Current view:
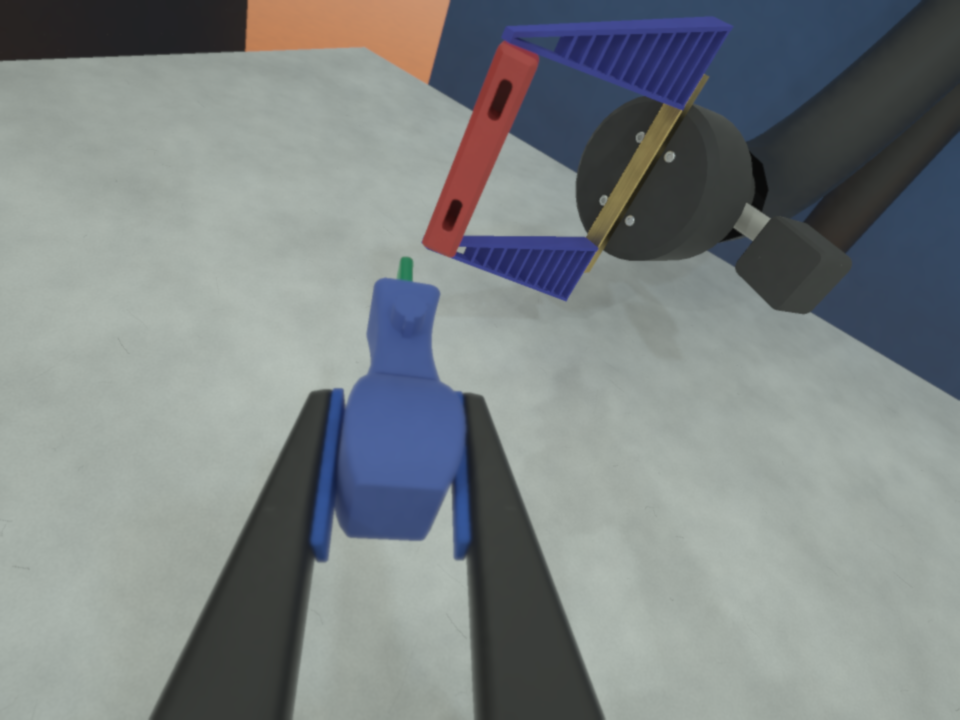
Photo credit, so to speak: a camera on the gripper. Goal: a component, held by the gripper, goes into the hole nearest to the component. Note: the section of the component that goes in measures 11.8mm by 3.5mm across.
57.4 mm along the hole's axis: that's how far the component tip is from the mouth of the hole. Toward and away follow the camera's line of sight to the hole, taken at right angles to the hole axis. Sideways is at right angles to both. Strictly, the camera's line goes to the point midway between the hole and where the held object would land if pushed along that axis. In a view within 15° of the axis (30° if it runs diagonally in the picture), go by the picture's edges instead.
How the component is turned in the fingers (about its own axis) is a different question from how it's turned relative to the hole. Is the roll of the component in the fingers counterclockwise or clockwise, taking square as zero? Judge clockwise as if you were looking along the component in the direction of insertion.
Clockwise
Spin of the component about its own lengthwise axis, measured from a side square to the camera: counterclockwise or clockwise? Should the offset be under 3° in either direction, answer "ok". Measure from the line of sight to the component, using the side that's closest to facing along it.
Clockwise
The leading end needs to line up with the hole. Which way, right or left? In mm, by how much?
5.1 mm right
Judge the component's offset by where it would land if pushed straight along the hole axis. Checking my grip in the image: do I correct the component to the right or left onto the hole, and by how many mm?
Right, 5.1 mm
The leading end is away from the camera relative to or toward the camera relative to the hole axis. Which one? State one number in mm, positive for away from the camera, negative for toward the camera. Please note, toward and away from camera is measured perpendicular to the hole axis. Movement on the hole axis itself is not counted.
-2.5
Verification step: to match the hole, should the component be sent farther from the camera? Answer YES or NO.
YES
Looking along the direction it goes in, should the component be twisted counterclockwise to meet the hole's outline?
No.
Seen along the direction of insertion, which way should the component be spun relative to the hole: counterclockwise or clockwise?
It should be spun clockwise.
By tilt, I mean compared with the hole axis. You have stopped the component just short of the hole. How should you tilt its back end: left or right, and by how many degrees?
Left, 16°
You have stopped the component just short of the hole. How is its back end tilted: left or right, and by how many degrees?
Right, 16°
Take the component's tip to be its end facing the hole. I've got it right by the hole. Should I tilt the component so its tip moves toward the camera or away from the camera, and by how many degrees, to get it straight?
Tip away from the camera, 8°
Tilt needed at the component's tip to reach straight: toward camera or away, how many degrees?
Away, 8°
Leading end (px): (404, 273)
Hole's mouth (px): (451, 216)
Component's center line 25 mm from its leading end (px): (400, 341)
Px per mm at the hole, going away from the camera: 2.7
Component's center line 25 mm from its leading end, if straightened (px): (378, 319)
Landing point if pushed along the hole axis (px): (442, 202)
